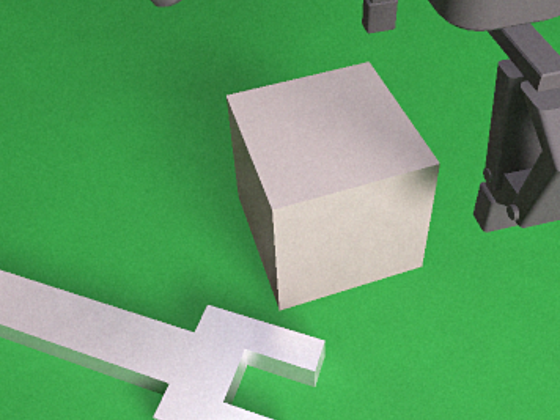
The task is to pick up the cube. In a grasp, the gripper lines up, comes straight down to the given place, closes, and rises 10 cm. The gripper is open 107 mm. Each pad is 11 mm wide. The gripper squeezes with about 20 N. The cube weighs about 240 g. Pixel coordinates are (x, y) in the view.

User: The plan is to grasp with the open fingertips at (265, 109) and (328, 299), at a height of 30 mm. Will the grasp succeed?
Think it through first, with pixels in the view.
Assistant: Way in: clear.
The fingers overlap it by 34 mm from their tips.
Width at the pads: 64 mm
Once gripped, the pads press on it head-on.
Weight: about 240 g
Center of mass: (325, 182), 14 mm horizontally from the middle of where it's gripped
The pads can hold that.
Answer: Yes.
